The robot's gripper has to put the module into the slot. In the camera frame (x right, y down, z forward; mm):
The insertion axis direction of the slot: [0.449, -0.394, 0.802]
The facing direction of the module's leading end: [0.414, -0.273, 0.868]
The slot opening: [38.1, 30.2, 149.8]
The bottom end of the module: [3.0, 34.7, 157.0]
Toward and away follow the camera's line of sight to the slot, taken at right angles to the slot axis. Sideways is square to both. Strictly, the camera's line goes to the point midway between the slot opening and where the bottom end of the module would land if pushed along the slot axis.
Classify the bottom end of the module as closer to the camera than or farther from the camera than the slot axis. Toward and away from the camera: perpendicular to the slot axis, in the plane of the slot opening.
Farther

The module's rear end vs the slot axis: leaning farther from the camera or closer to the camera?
Closer

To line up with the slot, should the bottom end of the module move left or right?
Right
